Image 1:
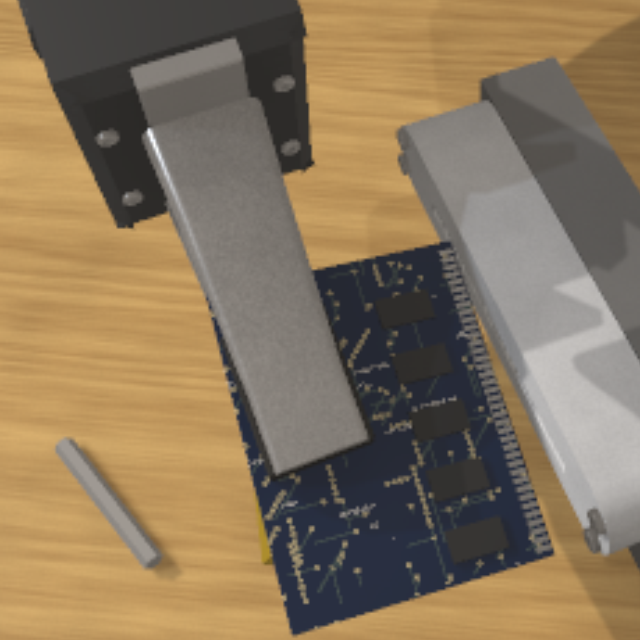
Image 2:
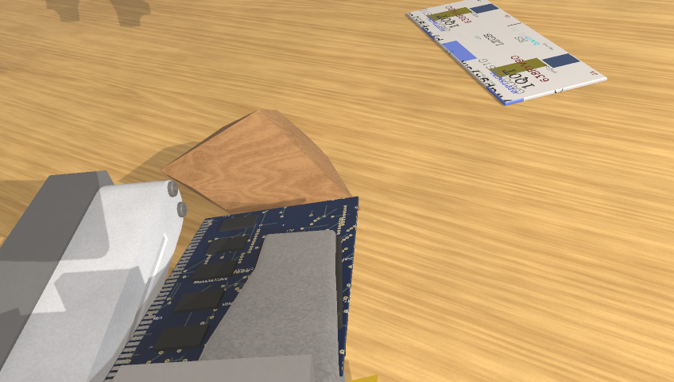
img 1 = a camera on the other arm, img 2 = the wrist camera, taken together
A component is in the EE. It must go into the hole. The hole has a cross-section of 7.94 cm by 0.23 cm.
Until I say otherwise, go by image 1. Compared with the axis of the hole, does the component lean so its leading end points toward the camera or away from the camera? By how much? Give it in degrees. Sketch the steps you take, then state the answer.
If it were straight, the component would be seen about 78° from end-on
It's seen about 72° from end-on
Its rear end leans 78 - 72 = 6° toward the camera, so its leading end points away from the camera
Answer: Away, 6 degrees

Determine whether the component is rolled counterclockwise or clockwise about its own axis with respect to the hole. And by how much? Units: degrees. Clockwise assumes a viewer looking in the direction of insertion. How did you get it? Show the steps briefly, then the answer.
Across its leading end, its midline runs from (452, 248) to (552, 547)
Matched to the hole, that would run from (447, 266) to (561, 534)
So it's rolled about 14° clockwise
Answer: Clockwise, 14 degrees

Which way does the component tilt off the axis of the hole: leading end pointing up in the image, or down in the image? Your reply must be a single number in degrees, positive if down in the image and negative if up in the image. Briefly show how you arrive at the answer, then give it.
Leading end at (500, 391)
50 mm back along its center line: (292, 445)
If it were straight, that would be at (297, 467)
The difference has a component of 22.8 px up in the image
At about 4.49 px/mm, that's 22.8 / 4.49 = 5.1 mm
Its rear end leans asin(5.1 / 50) = 6° that way, so its leading end points down in the image
Answer: 6

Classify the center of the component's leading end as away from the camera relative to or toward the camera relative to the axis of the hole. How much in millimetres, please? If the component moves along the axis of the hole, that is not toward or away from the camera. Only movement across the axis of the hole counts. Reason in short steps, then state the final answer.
Image 1: leading end at (500, 391), hole at (493, 328)
Image 2: leading end at (164, 286), hole at (131, 338)
Let g be the gap along the axis, d the offset away from image 1's camera, and s the offset downward in image 1
s ≈ 14.6 mm
In image 1 it looks 3.6 mm out along the axis: 0.97 g + 0.22 d - 0.01 s = 3.6
In image 2 it looks -14.7 mm across the axis (down is positive): 0.86 d - 0.51 s = -14.7
Solving: g = 5.8 mm, d = -8.4 mm
Answer: Toward, 8.4 mm
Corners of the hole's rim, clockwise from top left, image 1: (434, 208), (561, 461), (561, 465), (434, 213)
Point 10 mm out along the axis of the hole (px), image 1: (455, 342)
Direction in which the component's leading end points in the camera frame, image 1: [0.93, -0.20, 0.31]
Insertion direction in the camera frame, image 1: [0.92, -0.31, 0.24]
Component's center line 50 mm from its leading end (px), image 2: (318, 268)
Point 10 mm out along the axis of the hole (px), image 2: (164, 335)
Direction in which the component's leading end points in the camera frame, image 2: [-0.97, 0.15, 0.17]
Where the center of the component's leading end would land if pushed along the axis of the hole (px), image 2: (146, 288)
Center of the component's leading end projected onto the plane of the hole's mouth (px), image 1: (522, 383)

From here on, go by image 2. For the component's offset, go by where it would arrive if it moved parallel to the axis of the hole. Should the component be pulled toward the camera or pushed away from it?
pulled

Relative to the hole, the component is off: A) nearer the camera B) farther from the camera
B
